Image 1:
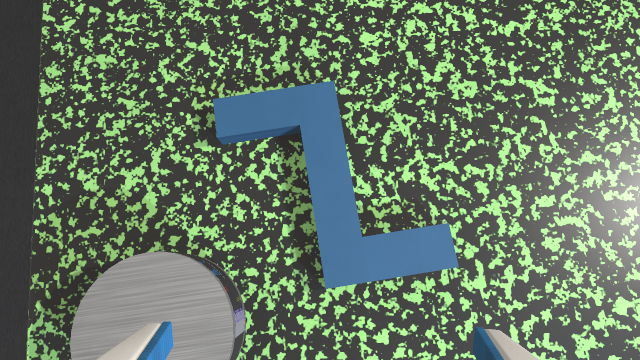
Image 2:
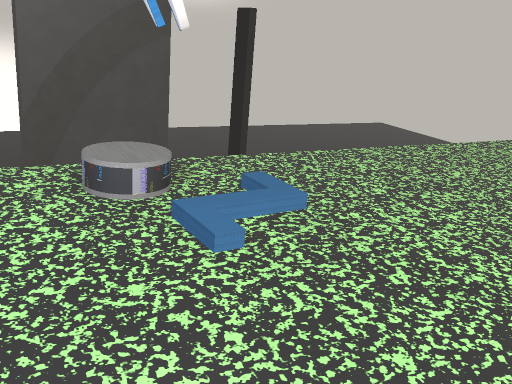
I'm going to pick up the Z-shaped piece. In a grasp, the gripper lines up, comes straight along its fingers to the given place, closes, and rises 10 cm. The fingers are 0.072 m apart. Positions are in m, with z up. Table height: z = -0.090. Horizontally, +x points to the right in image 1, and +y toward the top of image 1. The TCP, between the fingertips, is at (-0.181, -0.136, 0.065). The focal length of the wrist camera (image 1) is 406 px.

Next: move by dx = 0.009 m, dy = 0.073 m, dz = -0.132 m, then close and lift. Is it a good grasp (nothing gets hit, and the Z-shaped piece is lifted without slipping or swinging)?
No
